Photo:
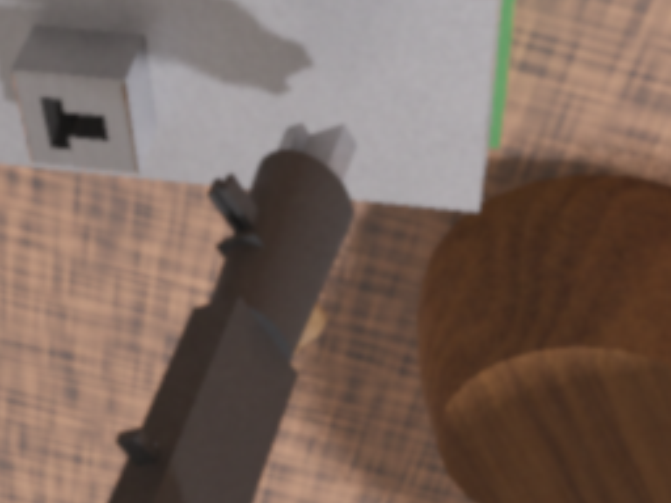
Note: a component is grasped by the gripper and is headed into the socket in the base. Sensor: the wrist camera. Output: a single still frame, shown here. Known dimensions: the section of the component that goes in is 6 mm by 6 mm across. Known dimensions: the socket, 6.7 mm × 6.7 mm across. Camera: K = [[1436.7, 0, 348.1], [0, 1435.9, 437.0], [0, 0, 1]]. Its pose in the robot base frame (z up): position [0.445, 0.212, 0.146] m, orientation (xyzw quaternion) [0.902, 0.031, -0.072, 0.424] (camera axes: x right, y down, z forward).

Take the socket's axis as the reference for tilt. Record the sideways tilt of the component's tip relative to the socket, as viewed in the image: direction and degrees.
Right, 4°

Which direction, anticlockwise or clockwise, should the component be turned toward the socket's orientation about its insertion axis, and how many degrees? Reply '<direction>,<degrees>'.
clockwise,30

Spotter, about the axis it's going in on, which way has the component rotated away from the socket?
Counterclockwise

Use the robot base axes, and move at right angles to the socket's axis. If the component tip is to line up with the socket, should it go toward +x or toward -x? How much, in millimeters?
-x, 26.8 mm

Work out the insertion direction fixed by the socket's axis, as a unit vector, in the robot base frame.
[0.00, 0.00, -1.00]

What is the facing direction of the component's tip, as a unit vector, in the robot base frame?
[0.08, 0.00, -1.00]

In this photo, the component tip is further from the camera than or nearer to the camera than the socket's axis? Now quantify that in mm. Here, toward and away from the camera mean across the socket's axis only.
Nearer, 10.7 mm

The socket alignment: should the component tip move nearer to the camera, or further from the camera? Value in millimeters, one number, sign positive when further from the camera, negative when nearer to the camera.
10.7

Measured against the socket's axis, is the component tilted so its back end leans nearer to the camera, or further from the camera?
Further

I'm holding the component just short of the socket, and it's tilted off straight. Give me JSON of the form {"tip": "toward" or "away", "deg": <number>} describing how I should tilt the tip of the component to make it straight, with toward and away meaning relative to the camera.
{"tip": "away", "deg": 2}

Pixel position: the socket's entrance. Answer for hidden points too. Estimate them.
(75, 125)

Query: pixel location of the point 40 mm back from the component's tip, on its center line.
(209, 433)

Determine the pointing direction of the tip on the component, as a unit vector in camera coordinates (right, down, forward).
[0.24, -0.75, 0.62]

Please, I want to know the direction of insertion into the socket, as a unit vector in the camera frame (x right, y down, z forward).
[0.16, -0.76, 0.63]

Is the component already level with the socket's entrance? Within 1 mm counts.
Yes

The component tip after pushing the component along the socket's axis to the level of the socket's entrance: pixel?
(327, 137)

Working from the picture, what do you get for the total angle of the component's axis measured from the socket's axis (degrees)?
5 degrees
